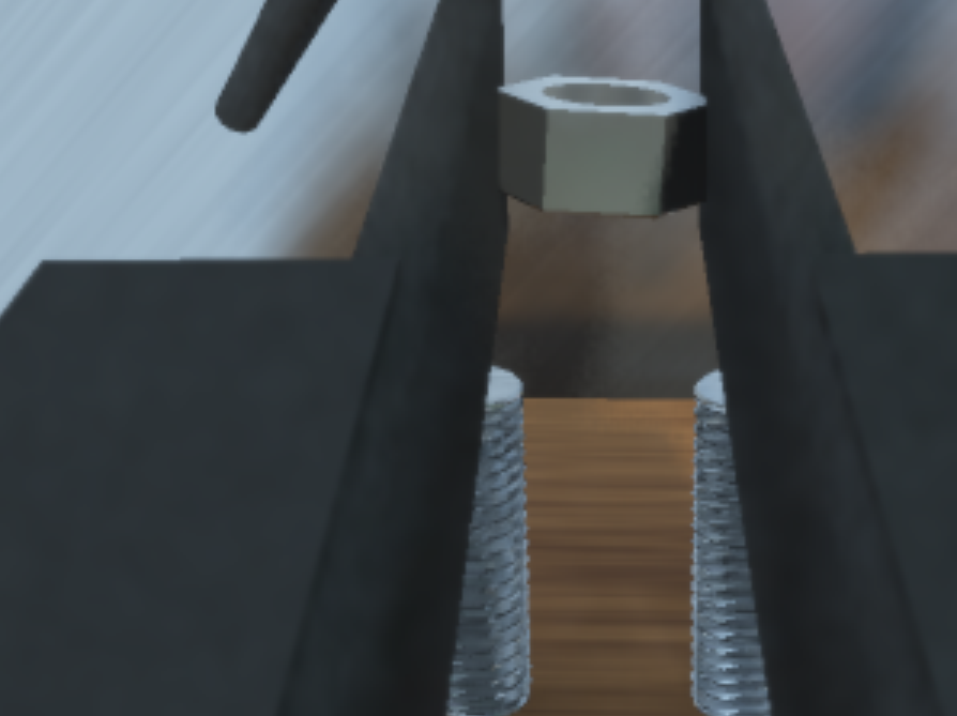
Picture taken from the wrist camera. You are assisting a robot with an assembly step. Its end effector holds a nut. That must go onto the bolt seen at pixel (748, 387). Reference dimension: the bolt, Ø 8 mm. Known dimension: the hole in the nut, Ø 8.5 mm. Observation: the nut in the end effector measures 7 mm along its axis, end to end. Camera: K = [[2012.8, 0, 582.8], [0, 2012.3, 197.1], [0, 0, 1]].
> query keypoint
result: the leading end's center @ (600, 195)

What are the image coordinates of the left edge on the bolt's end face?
(695, 386)
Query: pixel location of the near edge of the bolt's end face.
(750, 409)
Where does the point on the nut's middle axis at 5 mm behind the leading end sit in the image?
(604, 121)
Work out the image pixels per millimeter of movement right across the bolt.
14.1
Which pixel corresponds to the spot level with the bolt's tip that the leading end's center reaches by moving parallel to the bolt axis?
(602, 417)
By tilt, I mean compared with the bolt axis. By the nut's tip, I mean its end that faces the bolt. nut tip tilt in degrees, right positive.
-4
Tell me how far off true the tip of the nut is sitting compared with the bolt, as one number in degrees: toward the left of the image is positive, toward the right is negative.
4°
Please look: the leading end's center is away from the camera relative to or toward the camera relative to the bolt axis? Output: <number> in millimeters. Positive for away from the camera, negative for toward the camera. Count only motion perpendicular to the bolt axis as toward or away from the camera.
-5
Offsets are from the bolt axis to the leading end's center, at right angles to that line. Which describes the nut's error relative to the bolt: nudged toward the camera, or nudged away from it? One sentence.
It's nudged toward the camera.
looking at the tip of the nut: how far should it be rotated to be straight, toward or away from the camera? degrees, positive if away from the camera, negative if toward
+6°
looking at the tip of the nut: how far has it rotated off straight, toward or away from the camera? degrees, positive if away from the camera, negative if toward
-6°
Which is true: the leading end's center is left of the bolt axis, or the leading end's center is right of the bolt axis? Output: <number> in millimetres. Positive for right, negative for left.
-10
